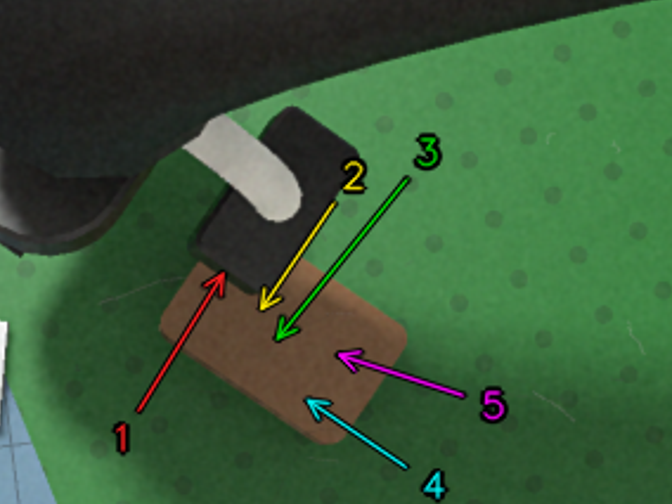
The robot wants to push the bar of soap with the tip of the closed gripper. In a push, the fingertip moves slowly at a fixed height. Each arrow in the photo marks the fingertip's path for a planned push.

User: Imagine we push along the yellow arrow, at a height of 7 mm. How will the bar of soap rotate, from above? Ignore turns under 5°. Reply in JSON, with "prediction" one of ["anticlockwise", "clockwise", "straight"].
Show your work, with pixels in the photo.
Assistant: The push goes from (333, 203) to (261, 308).
In the photo, it goes mostly down.
The center of mass is at (281, 333).
The push's line passes left of the center of mass.
Pushing down, left of the center of mass, turns it counterclockwise.
Answer: {"prediction": "anticlockwise"}
